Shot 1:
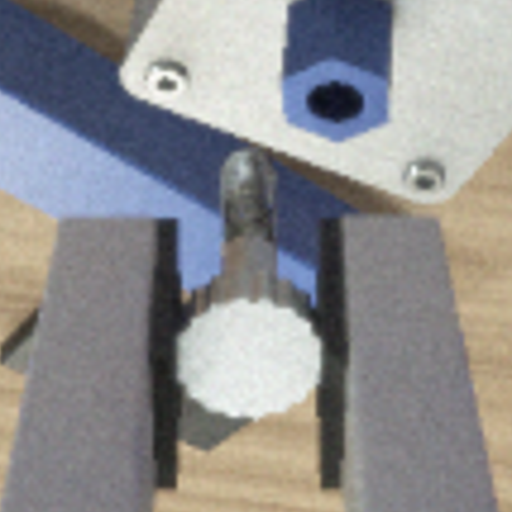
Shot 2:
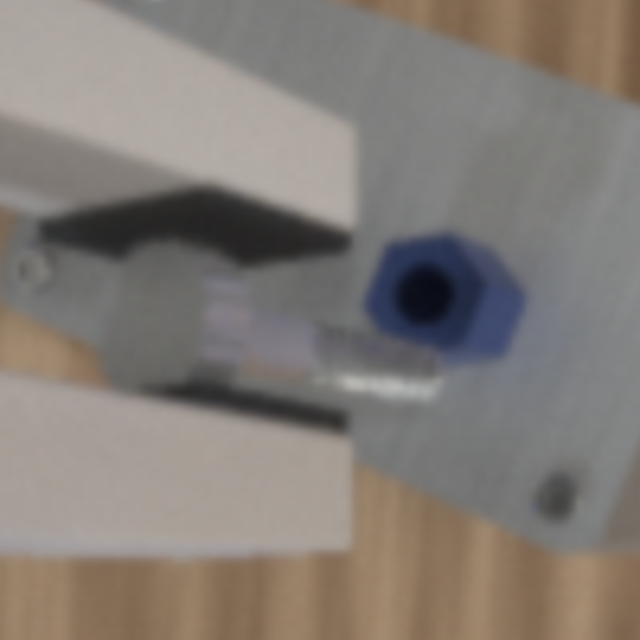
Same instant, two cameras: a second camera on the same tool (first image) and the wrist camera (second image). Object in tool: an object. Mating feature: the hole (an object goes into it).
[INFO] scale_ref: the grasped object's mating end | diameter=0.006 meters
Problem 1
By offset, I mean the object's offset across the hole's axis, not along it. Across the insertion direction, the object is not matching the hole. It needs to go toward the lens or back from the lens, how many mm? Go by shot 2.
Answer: Back from the lens, 5.5 mm.
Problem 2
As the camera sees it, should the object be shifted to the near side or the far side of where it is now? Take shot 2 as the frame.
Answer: the far side
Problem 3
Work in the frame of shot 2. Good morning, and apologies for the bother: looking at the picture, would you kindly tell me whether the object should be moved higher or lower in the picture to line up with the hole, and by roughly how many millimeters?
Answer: Higher, by 8.0 mm
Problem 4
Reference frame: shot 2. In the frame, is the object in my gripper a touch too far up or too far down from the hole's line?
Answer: down
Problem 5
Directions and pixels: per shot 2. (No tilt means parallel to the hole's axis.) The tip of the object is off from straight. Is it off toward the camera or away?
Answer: toward
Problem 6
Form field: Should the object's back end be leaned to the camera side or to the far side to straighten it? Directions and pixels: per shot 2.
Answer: The back end should be leaned 18° to the camera side.
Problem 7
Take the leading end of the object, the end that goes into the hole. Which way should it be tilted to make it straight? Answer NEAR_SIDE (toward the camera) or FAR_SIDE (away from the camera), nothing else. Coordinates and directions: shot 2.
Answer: FAR_SIDE
